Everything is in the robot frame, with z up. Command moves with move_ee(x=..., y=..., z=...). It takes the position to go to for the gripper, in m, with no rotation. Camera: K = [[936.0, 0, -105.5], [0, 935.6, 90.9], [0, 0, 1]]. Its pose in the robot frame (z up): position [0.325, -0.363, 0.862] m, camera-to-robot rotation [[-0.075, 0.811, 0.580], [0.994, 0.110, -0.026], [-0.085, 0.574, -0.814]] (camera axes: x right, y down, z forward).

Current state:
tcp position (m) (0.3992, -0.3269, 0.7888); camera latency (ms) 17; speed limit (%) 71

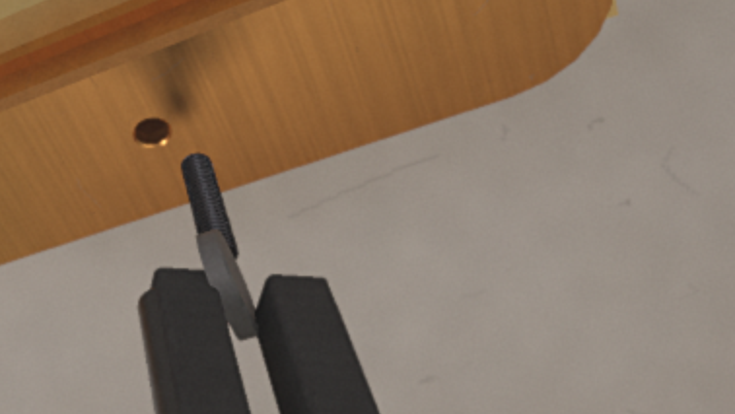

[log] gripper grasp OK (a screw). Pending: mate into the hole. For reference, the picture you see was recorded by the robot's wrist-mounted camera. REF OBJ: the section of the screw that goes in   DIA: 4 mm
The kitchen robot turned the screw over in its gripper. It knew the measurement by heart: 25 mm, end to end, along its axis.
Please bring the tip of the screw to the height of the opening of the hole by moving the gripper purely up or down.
move_ee(x=0.3992, y=-0.3269, z=0.7825)
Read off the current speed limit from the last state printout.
71%
